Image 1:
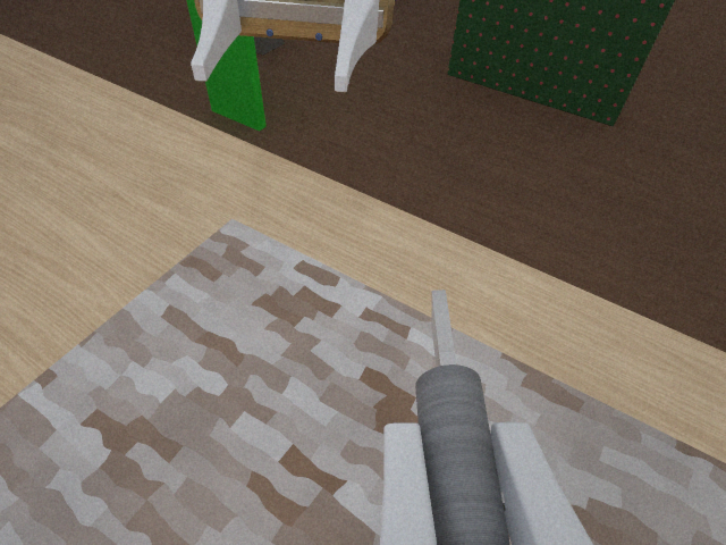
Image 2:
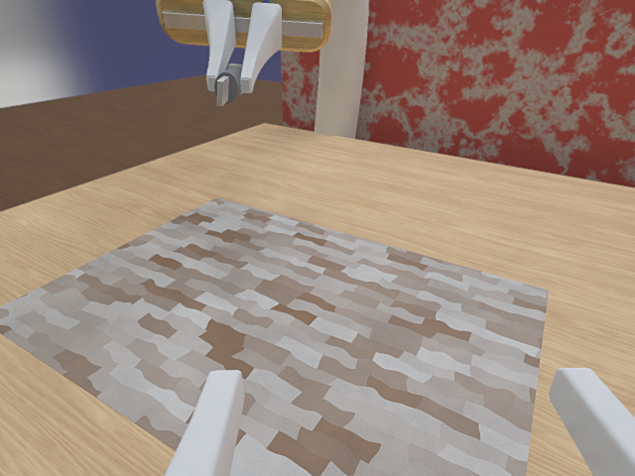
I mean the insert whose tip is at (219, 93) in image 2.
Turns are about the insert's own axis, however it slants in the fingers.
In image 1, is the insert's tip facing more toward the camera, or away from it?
away

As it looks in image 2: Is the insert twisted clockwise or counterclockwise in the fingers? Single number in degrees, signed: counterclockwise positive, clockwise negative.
-5

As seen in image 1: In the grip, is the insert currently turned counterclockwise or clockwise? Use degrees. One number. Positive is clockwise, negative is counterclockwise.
-5

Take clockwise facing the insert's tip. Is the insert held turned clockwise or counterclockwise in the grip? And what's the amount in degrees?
clockwise, 5°
